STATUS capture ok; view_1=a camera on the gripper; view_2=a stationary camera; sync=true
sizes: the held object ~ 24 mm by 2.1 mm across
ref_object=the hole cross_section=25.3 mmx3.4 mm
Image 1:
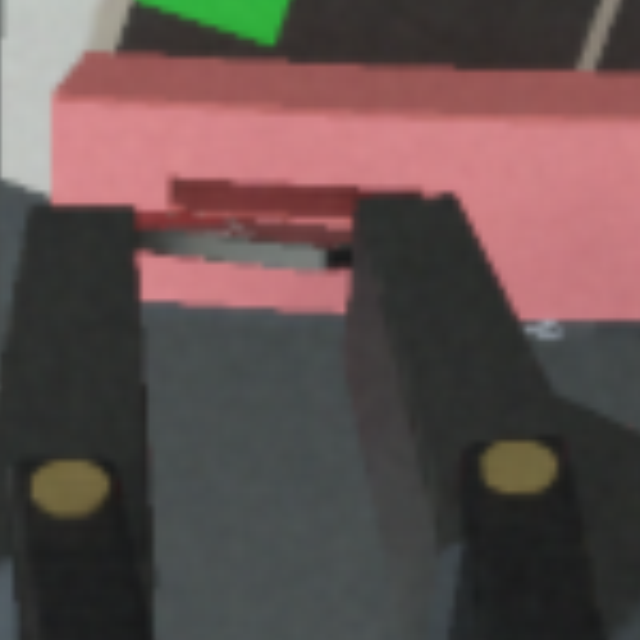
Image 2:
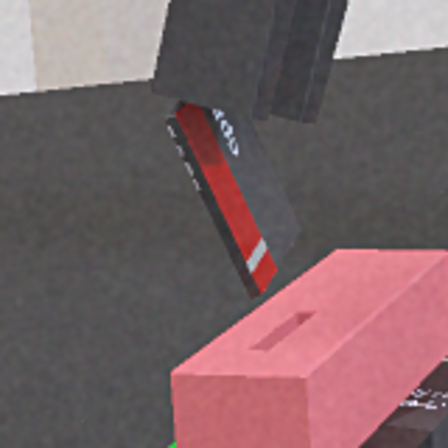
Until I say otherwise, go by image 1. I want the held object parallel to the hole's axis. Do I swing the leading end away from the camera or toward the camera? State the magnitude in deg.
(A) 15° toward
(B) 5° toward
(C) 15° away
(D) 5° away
A

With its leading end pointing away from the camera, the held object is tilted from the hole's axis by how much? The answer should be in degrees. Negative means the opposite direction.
15

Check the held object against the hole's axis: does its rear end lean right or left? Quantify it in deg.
left, 15°

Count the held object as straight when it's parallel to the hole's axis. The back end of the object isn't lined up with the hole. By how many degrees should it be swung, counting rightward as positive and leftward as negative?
+15°
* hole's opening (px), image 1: (295, 201)
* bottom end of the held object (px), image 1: (291, 233)
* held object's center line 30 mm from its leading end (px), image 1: (184, 243)
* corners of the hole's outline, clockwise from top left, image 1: (170, 177), (423, 190), (421, 222), (169, 209)
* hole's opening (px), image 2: (282, 329)
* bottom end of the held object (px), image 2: (277, 263)
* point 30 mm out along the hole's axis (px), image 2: (270, 145)
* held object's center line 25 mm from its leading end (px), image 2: (212, 126)
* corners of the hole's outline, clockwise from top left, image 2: (246, 349), (297, 309), (317, 310), (267, 350)
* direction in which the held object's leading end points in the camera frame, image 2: [0.41, 0.86, 0.31]
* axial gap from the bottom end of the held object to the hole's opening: 0.011 m
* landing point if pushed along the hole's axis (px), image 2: (281, 328)
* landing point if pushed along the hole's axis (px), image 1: (300, 197)

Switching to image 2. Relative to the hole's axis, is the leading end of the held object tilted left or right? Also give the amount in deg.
right, 20°

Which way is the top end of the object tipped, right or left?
It's tipped left.
